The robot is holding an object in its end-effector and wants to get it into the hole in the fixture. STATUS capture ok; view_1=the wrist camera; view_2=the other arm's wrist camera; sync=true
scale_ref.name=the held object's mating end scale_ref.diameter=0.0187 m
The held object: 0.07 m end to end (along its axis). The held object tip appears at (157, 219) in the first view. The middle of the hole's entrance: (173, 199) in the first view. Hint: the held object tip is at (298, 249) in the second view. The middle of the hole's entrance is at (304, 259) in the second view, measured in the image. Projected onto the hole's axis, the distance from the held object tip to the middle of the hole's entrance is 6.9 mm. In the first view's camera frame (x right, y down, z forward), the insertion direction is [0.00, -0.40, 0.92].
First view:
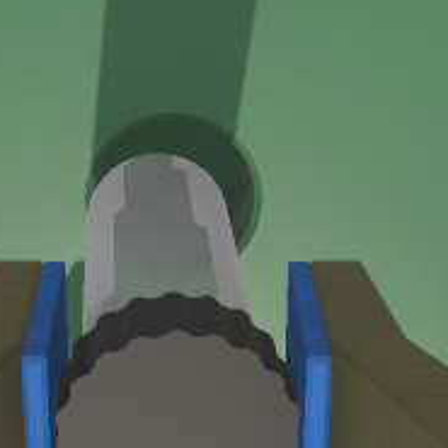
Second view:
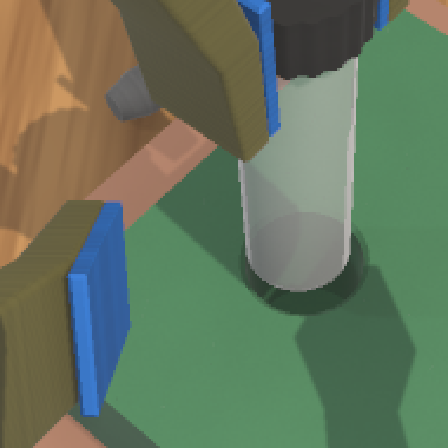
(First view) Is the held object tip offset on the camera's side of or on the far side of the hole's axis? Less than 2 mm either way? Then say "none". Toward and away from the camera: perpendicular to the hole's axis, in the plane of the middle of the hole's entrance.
none
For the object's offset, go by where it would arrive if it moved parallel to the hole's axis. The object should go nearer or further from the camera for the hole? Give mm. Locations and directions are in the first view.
Nearer, 0.7 mm.
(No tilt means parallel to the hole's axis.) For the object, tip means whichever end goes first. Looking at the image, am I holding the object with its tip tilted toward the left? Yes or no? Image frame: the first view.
Yes
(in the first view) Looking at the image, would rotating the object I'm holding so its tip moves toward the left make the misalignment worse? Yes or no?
Yes
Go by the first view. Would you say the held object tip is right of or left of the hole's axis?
left
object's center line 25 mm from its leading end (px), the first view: (163, 284)
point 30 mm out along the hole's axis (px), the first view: (173, 274)
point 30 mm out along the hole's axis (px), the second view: (298, 165)
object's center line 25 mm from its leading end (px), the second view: (296, 165)
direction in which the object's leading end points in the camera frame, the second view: [-0.01, 0.52, 0.85]
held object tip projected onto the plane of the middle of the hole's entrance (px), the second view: (299, 268)
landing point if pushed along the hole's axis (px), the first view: (157, 204)
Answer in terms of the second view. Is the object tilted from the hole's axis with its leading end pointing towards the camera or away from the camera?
towards
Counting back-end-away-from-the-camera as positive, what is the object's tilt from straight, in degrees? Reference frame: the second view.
2 degrees
